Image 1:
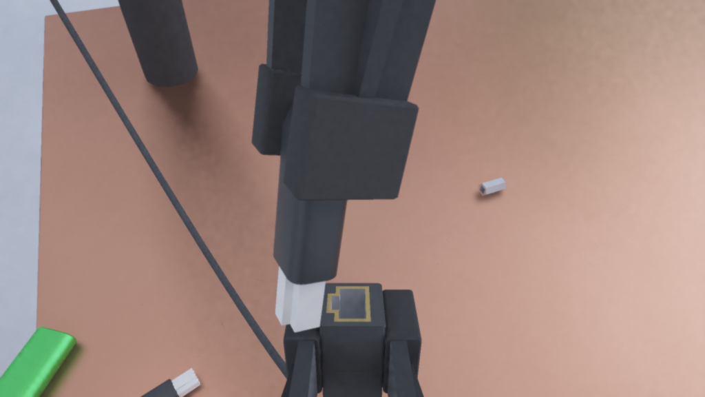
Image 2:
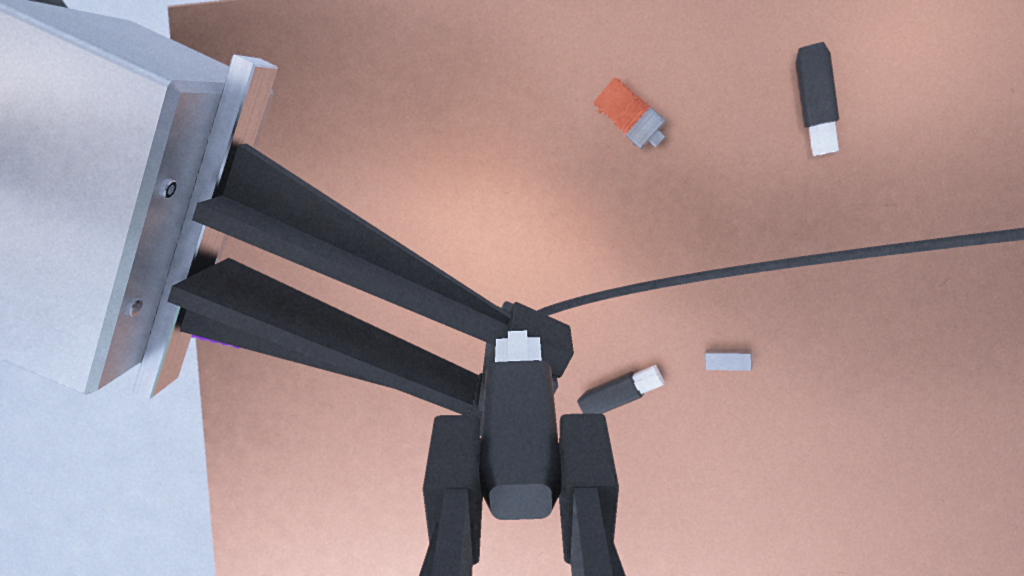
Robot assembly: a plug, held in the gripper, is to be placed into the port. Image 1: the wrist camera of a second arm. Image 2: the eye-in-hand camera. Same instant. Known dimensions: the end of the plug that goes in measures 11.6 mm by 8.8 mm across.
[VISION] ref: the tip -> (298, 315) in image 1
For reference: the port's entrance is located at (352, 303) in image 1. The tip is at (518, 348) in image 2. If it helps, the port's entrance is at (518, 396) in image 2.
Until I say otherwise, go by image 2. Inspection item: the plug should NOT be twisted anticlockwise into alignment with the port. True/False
True
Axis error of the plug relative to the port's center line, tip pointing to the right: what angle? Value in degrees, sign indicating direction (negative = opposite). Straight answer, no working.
0
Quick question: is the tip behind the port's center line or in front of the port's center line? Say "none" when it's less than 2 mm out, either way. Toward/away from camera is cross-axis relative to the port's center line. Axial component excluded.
in front
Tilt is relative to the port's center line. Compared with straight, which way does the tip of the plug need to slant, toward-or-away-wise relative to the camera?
Away from the camera
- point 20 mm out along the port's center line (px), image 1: (352, 240)
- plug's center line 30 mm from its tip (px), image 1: (310, 210)
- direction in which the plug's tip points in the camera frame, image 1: [-0.14, 0.91, 0.38]
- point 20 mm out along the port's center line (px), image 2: (518, 435)
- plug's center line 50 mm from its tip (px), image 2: (520, 484)
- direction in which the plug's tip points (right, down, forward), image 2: [0.00, -0.45, 0.89]
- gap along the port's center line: 1.2 mm
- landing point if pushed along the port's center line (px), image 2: (518, 346)
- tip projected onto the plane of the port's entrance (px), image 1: (299, 319)
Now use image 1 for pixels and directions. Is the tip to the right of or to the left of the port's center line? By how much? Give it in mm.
left, 14.3 mm
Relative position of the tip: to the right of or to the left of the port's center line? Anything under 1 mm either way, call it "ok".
left
